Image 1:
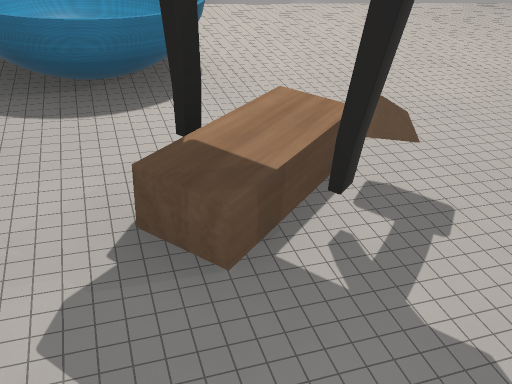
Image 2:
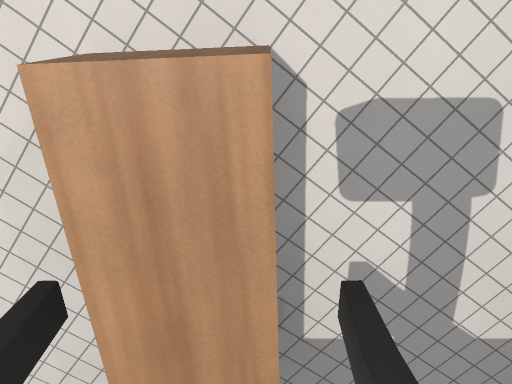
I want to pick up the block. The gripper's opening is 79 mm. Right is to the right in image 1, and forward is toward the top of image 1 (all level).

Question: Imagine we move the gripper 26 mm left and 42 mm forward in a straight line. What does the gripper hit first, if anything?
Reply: The block
